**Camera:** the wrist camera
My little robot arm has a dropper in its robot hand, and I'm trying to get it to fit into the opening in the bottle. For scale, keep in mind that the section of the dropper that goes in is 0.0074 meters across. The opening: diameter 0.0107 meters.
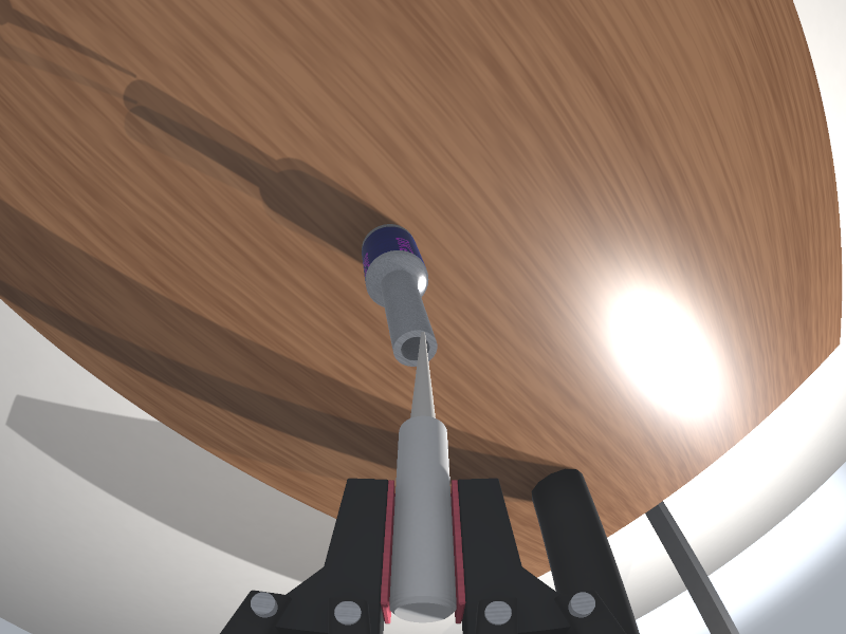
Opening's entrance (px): (415, 348)
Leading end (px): (423, 333)
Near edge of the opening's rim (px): (412, 337)
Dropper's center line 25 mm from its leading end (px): (423, 376)
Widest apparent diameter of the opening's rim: 29 px
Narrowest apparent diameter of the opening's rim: 23 px
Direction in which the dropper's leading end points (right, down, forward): [0.00, -0.50, 0.87]
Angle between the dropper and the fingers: 0°
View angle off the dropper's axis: 32°
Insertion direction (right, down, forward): [-0.17, -0.52, 0.84]
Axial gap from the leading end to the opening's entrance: 1.9 mm
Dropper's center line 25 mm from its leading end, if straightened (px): (436, 377)
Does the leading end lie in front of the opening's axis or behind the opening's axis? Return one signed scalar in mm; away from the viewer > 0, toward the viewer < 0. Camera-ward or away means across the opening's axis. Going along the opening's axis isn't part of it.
-7.1
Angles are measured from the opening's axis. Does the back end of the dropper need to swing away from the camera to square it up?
Yes
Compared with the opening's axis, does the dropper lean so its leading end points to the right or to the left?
Right
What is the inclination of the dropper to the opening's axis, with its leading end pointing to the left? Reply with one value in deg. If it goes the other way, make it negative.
-9
